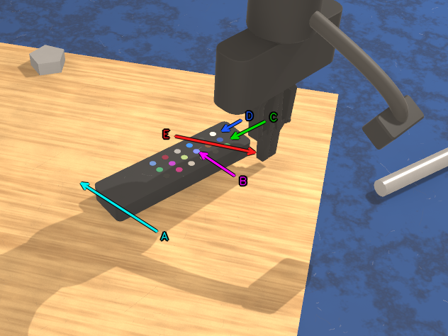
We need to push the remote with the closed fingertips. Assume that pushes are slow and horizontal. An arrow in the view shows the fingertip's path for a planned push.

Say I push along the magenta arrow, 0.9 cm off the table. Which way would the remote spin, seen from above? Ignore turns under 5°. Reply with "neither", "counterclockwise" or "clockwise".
counterclockwise
